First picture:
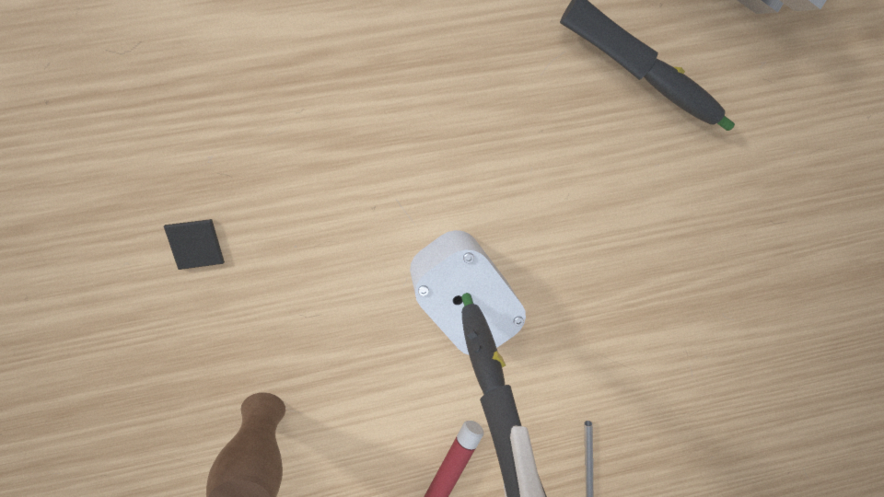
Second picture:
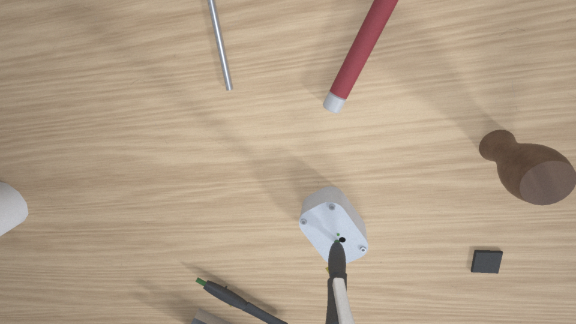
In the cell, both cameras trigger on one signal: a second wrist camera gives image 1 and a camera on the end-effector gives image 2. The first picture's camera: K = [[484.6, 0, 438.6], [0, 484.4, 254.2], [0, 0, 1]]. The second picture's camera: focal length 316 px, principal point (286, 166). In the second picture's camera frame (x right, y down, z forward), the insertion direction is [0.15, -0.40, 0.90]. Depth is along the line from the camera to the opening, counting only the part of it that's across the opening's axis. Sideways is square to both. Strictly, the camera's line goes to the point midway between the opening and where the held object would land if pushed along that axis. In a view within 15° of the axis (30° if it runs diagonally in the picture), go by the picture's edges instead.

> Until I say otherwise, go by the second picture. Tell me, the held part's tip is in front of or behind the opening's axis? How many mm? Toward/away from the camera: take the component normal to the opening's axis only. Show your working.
The second picture: leading end at (337, 242), opening at (342, 239)
The first picture: leading end at (466, 296), opening at (457, 300)
Let g be the gap along the axis, d the offset away from the second picture's camera, and s the offset to the right in the second picture
s ≈ -3.6 mm
In the second picture it looks 1.8 mm out along the axis: 0.6 g + 0.8 d + 0.01 s = 1.8
In the first picture it looks -0.3 mm out along the axis: 0.51 g - 0.83 d - 0.23 s = -0.3
Solving: g = 0.7 mm, d = 1.8 mm
So: behind, 1.8 mm
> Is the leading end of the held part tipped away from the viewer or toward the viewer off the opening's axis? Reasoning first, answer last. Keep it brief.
If it were straight, the held part would be seen about 37° from end-on
It's seen about 23° from end-on
Its rear end leans 37 - 23 = 14° toward the viewer, so its leading end points away from the viewer
So: away
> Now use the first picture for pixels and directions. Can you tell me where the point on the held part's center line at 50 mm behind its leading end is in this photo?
(496, 397)
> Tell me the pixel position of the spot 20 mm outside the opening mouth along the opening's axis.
(467, 325)
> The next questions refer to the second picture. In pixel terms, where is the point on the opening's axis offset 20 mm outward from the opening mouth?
(342, 259)
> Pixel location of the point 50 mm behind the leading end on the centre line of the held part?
(337, 279)
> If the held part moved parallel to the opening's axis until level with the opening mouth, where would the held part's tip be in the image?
(337, 241)
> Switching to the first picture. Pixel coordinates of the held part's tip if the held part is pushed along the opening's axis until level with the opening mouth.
(466, 295)
